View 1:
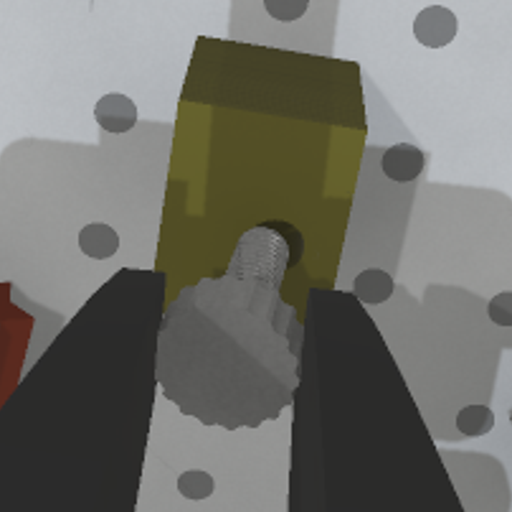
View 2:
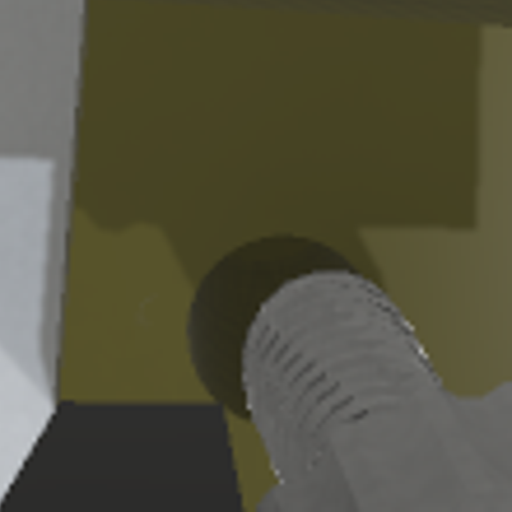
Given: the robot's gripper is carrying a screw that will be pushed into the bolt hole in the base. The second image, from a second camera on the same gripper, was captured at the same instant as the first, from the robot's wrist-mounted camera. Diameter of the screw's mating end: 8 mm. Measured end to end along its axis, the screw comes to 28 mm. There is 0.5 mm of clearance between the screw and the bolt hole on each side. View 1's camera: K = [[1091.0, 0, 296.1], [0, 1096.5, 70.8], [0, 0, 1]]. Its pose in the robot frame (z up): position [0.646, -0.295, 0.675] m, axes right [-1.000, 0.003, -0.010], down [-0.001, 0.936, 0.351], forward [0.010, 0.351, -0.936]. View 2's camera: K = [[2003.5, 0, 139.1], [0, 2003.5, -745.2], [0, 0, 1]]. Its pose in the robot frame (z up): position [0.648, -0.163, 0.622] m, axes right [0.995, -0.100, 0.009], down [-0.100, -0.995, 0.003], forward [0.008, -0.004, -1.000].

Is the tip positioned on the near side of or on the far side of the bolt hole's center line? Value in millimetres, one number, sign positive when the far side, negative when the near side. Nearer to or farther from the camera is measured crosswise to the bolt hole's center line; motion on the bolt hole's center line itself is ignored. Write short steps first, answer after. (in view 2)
View 2: tip at (325, 355), bolt hole at (283, 331)
View 1: tip at (263, 249), bolt hole at (275, 246)
Let g be the gap along the axis, d the offset away from view 2's camera, and s the offset to the right in view 2
s ≈ 1.7 mm
In view 2 it looks 1.2 mm out along the axis: 0.48 g + 0.88 d - 0.01 s = 1.2
In view 1 it looks 0.5 mm out along the axis: 0.49 g - 0.86 d + 0.11 s = 0.5
Solving: g = 1.6 mm, d = 0.5 mm
Final answer: 0.5
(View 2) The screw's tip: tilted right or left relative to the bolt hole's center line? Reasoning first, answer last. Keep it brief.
Tip at (325, 355)
10 mm back along its center line: (382, 478)
If it were straight, that would be at (350, 492)
The difference has a component of 34.3 px right
At about 24.78 px/mm, that's 34.3 / 24.78 = 1.4 mm
Its back end leans asin(1.4 / 10) = 8° that way, so its tip points left
Final answer: left
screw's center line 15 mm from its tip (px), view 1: (244, 307)
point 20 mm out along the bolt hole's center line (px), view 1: (270, 321)
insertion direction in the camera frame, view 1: [0.01, -0.35, 0.94]
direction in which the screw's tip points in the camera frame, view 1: [0.15, -0.38, 0.91]
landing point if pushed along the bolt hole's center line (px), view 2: (321, 336)
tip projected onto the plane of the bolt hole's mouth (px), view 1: (263, 243)
